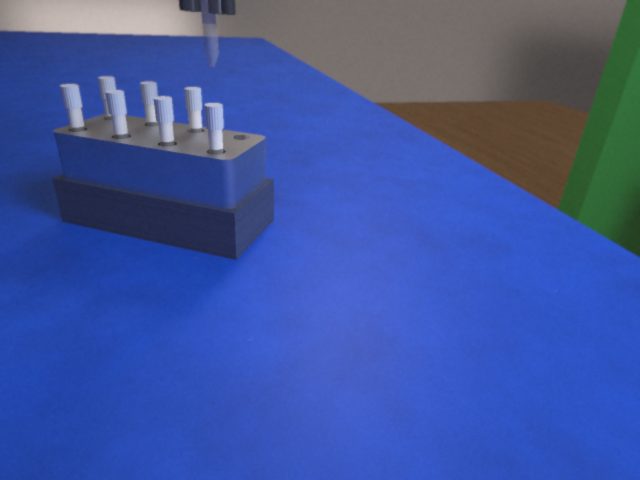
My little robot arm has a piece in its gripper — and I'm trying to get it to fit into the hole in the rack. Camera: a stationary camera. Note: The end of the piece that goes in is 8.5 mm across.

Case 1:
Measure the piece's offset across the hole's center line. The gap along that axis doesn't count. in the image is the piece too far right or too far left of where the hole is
too far left
